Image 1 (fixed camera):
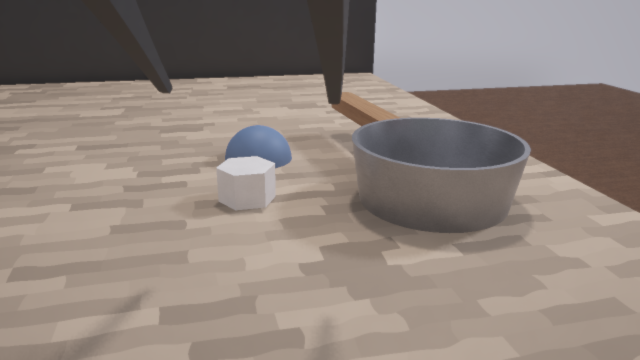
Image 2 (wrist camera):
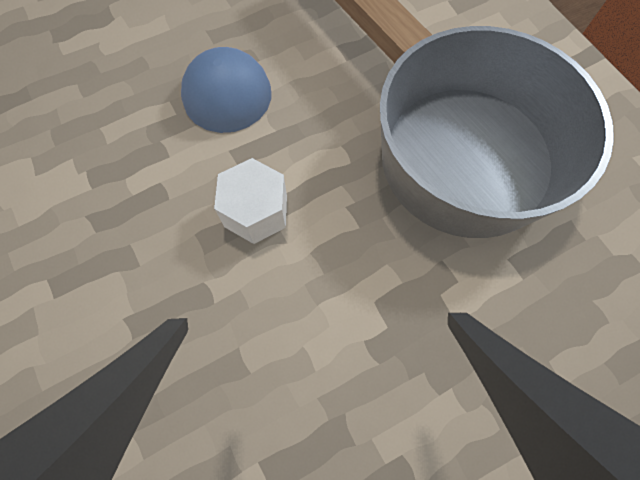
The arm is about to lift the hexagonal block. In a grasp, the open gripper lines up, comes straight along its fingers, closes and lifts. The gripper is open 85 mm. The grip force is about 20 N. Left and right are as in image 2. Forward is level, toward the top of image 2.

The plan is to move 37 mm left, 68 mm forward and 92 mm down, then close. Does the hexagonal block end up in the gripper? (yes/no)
no

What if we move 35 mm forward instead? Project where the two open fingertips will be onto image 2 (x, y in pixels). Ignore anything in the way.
(198, 224) and (437, 220)

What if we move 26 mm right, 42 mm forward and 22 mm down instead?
(276, 230) and (484, 226)

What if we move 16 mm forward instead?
(192, 276) and (442, 271)

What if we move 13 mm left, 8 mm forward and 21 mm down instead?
(172, 312) and (396, 307)

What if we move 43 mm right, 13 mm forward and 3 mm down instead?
(319, 286) and (565, 281)

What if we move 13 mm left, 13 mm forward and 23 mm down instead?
(175, 301) and (394, 296)

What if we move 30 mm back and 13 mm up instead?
(162, 427) and (472, 420)
